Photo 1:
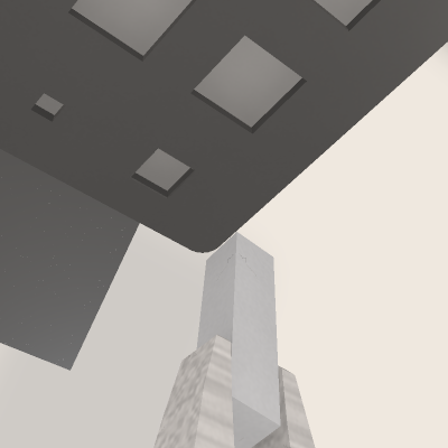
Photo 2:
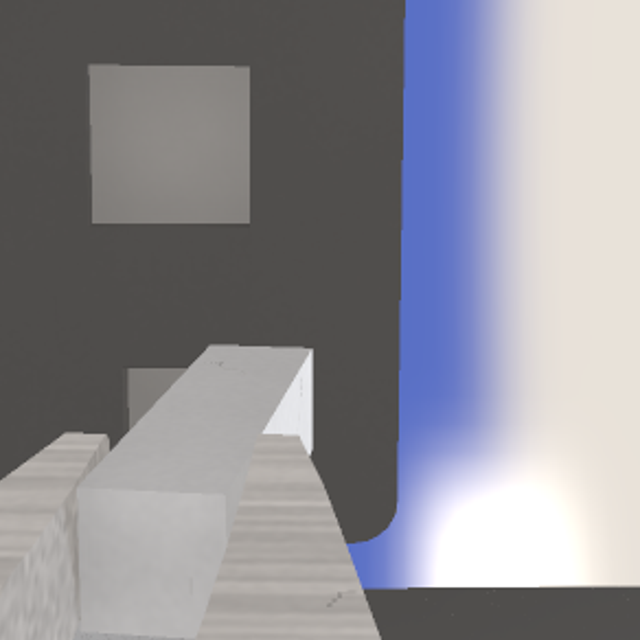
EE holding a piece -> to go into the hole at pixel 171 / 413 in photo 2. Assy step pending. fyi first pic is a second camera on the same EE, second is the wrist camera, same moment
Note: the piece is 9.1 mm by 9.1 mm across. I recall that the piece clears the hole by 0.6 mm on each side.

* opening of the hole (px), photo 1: [162, 174]
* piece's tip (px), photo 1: [239, 258]
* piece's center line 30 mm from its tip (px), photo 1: [234, 413]
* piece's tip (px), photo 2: [261, 396]
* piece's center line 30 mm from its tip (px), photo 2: [161, 549]
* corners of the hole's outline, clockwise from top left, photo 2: [124, 369], [217, 369], [218, 457], [125, 458]
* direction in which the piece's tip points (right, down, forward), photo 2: [0.11, -0.12, 0.99]
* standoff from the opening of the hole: 26 mm
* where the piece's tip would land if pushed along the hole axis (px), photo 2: [274, 320]
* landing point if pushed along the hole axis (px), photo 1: [231, 168]
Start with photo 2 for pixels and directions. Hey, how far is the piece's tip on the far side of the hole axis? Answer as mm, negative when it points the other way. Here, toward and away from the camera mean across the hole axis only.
-13
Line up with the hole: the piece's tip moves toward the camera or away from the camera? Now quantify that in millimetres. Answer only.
away, 13 mm
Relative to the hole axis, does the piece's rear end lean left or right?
left
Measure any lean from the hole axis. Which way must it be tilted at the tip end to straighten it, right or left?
left
